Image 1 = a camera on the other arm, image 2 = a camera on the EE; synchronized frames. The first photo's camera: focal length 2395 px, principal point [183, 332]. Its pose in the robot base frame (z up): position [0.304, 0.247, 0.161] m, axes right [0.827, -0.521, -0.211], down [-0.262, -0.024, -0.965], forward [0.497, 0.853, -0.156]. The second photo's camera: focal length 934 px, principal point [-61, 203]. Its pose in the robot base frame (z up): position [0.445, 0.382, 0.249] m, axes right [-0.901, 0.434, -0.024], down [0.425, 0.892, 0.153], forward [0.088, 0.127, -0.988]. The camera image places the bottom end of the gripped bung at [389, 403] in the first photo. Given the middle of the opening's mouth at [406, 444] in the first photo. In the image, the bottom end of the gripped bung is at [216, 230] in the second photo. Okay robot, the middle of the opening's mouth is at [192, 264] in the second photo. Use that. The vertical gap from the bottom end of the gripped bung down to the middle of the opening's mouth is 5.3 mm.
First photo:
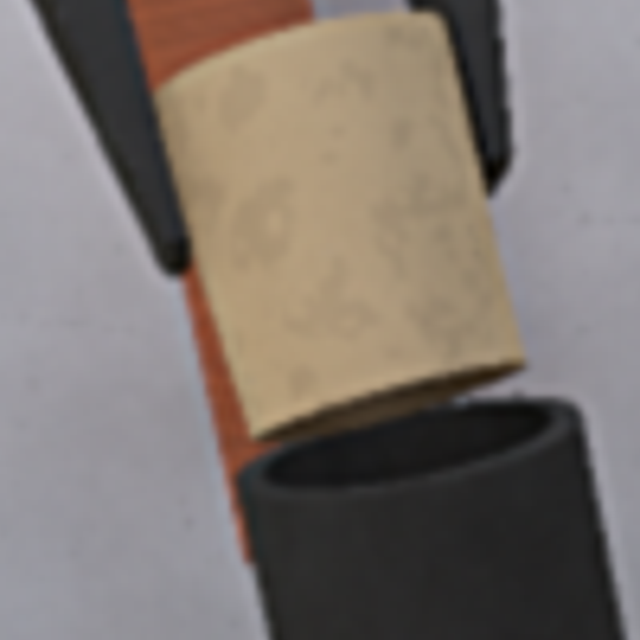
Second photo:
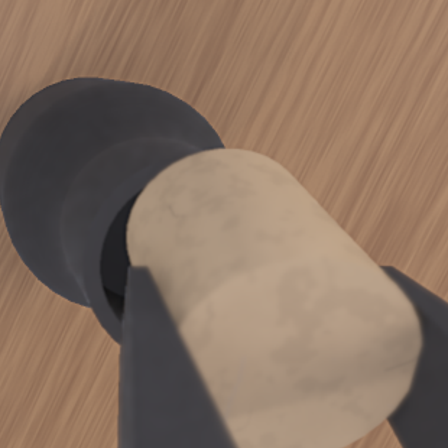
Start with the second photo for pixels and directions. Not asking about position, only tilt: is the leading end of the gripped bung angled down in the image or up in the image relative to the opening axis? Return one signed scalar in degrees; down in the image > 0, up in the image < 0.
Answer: -18

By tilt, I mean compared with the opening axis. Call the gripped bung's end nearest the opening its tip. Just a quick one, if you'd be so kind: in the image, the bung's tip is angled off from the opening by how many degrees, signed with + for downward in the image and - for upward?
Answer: -18°

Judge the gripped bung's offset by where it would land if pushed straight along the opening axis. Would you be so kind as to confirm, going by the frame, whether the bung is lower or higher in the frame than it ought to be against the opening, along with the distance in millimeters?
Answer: Higher, 6.1 mm

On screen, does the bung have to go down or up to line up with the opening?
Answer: Down

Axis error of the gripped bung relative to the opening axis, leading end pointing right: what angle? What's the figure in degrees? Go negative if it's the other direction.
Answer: -1

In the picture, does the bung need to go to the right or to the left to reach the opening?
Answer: It needs to go to the left.

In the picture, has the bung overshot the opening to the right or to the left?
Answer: It has overshot to the right.
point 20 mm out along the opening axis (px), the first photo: [363, 232]
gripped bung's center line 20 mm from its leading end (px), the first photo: [329, 190]
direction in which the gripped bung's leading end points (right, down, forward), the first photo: [0.26, 0.95, -0.16]
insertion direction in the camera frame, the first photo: [0.21, 0.96, 0.16]
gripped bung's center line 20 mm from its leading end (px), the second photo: [259, 309]
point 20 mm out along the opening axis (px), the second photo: [231, 298]
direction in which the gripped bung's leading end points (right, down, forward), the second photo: [0.00, -0.45, 0.89]
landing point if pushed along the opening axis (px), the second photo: [206, 223]
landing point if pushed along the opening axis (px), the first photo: [401, 461]

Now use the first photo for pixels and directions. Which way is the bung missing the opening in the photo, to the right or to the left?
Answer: It's missing it to the left.

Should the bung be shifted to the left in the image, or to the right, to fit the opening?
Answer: It should be shifted to the right.
